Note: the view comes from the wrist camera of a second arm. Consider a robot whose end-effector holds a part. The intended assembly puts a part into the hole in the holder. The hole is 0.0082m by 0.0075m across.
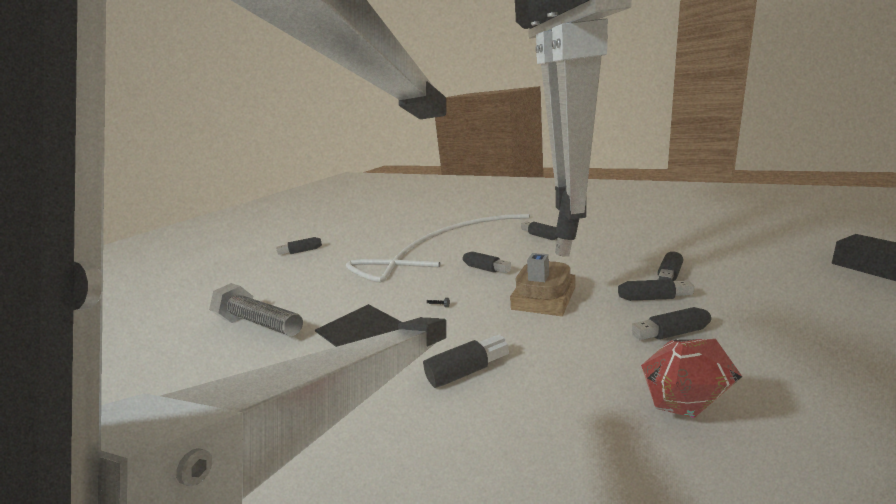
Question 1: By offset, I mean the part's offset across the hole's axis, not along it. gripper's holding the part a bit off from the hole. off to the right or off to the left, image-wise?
to the right
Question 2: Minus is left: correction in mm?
-15.5 mm
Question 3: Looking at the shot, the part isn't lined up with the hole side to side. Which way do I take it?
Left
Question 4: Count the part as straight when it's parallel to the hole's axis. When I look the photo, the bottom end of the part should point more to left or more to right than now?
right
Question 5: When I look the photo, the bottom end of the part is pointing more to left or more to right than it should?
left
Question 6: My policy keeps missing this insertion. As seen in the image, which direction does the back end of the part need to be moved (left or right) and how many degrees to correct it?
Left, 11 degrees
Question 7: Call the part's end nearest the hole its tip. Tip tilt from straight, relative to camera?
8° toward the camera.
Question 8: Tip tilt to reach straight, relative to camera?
8° away from the camera.
